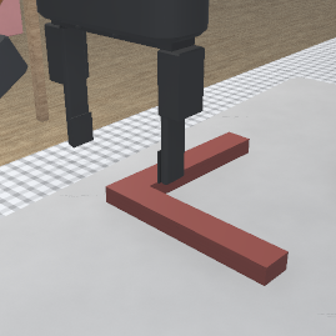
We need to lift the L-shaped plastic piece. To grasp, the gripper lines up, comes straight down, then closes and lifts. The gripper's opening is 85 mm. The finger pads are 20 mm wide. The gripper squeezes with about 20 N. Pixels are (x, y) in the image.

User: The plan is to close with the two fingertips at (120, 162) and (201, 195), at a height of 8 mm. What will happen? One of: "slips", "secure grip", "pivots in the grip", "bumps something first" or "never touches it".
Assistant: secure grip
